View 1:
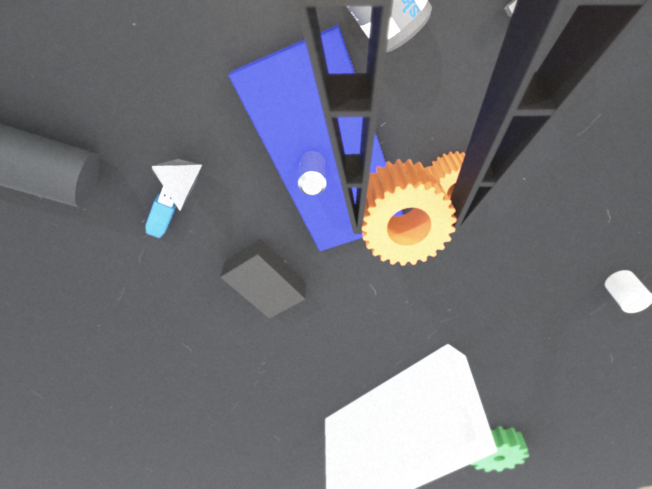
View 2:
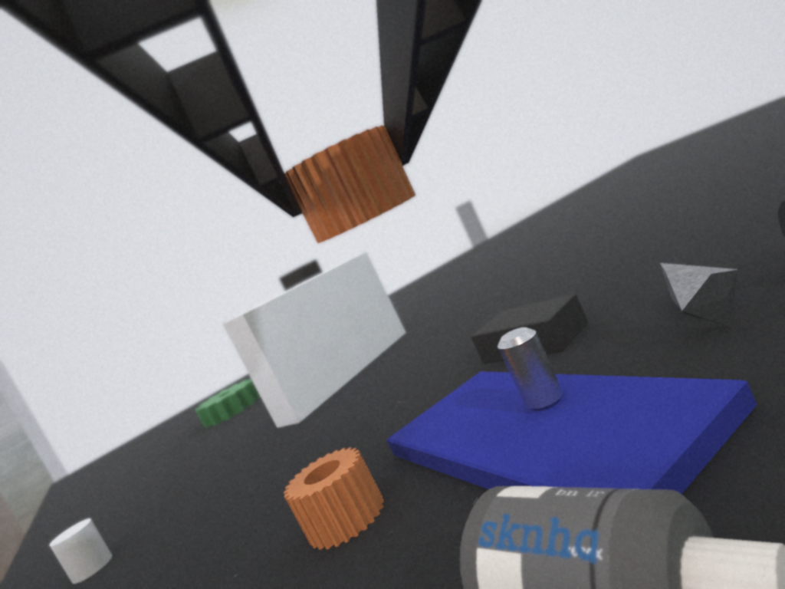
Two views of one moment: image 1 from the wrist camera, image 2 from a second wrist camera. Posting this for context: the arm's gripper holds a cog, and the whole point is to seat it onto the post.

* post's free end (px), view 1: (312, 186)
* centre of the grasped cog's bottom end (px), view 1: (398, 198)
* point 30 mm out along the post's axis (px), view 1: (311, 221)
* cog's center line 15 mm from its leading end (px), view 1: (406, 219)
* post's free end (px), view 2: (514, 333)
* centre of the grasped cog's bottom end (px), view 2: (366, 219)
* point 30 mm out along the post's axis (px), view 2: (477, 253)
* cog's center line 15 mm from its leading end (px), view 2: (341, 167)
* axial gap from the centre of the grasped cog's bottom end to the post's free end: 54 mm
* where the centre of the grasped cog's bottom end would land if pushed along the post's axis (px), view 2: (452, 396)
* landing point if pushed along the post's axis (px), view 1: (380, 135)
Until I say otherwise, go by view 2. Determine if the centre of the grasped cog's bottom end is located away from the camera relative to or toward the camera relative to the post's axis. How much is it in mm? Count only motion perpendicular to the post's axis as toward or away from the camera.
toward, 32 mm
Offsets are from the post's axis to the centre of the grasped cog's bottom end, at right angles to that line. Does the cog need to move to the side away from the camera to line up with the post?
Yes
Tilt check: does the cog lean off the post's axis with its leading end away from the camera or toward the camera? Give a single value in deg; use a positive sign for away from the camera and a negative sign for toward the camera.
5
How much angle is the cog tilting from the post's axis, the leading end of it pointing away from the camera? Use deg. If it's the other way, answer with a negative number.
5
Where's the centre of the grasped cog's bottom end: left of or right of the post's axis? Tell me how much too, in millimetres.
left, 25 mm
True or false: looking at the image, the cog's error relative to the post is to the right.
False
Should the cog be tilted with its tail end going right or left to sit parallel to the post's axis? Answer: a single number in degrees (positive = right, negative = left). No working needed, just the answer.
0
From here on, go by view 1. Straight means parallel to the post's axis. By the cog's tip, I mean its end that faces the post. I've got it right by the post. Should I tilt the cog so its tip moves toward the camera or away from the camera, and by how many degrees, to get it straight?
Tip toward the camera, 5°
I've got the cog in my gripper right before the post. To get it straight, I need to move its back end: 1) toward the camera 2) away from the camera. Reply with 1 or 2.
2
